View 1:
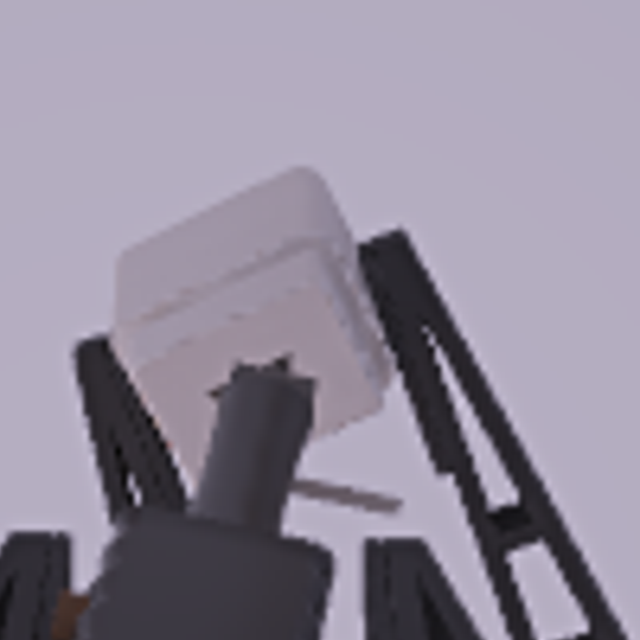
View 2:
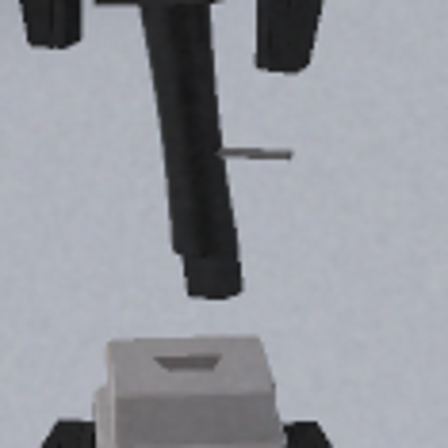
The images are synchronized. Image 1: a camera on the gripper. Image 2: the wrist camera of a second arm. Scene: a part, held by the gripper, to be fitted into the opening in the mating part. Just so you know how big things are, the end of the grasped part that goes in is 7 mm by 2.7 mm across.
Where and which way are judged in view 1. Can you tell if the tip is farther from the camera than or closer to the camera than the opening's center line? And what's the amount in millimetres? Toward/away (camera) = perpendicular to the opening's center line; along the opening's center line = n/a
3.6 mm closer
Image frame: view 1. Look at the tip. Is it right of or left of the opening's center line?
right
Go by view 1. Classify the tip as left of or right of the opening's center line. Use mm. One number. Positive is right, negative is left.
1.4
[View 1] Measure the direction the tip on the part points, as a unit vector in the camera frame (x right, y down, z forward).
[0.15, -0.49, 0.86]
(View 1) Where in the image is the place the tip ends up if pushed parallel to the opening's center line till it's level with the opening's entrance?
(270, 348)
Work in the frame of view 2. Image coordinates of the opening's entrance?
(189, 363)
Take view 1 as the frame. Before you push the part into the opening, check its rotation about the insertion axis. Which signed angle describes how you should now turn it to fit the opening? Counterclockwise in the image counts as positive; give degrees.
+36°
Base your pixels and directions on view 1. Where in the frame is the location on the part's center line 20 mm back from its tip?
(243, 492)
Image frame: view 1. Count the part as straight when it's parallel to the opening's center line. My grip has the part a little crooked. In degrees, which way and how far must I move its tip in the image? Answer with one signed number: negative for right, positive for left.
9°
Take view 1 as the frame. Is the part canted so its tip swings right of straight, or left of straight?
Right
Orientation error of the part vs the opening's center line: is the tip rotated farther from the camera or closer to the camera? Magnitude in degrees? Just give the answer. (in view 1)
1° farther
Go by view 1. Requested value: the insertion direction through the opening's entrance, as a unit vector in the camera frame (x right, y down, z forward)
[-0.01, -0.50, 0.86]
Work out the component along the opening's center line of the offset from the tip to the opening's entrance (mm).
7.2
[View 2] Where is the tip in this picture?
(211, 294)
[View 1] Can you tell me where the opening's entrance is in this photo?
(257, 389)
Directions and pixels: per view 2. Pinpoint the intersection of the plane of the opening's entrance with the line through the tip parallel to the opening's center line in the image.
(209, 350)
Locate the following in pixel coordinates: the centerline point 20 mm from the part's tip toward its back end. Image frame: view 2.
(189, 122)
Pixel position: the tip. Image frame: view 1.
(274, 384)
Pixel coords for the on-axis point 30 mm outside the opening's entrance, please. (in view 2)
(194, 108)
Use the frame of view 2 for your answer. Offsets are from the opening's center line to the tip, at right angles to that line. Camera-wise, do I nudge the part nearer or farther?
nearer
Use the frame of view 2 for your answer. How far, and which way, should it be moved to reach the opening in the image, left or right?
2.3 mm left
